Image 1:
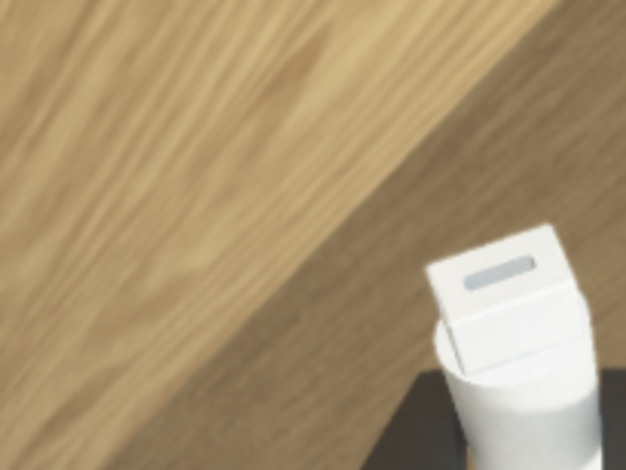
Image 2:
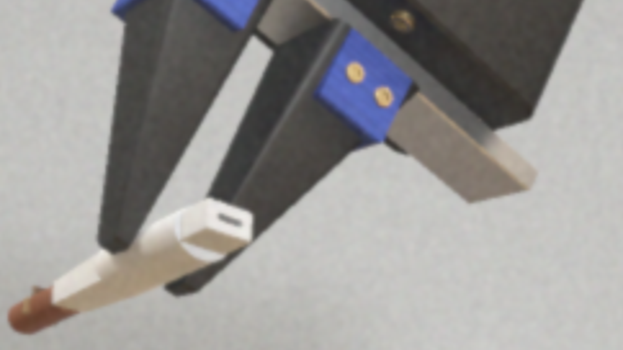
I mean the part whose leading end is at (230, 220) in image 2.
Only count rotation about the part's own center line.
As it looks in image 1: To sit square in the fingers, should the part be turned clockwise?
Yes
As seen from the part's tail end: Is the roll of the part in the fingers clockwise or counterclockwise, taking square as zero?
Clockwise
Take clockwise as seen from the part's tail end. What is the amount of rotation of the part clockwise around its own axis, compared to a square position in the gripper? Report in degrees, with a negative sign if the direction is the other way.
20
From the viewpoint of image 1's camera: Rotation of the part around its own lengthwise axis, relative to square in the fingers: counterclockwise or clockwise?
Counterclockwise
